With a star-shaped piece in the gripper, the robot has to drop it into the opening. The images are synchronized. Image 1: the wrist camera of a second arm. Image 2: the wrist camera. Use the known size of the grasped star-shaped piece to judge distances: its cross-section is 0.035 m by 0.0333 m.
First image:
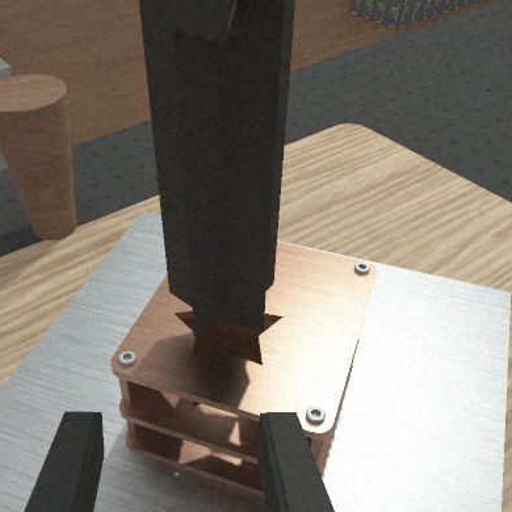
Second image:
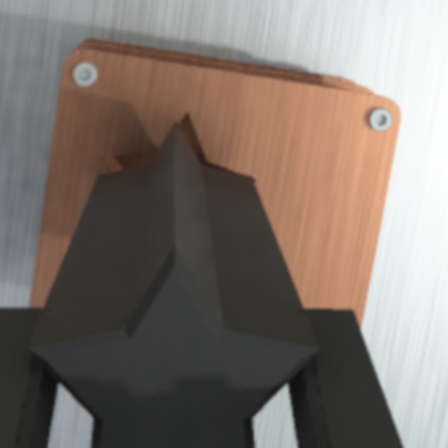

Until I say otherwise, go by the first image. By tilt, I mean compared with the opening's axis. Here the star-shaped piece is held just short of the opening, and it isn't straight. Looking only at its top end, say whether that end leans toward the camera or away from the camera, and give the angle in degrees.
Toward the camera, 2°
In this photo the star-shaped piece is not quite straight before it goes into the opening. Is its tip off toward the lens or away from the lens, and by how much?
Away from the lens, 2°
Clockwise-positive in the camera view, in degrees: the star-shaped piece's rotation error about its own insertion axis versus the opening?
-8°
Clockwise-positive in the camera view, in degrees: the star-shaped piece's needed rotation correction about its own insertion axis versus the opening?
8°
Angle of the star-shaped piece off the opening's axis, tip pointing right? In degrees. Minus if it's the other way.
1
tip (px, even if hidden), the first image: (223, 302)
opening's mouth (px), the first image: (227, 327)
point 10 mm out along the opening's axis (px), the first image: (227, 306)
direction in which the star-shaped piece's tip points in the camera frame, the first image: [0.04, 0.68, 0.73]
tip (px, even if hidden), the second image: (174, 198)
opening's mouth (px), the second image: (174, 193)
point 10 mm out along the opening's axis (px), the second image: (176, 202)
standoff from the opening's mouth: 12.0 mm
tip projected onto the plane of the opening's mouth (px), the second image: (172, 188)
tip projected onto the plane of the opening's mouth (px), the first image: (223, 328)
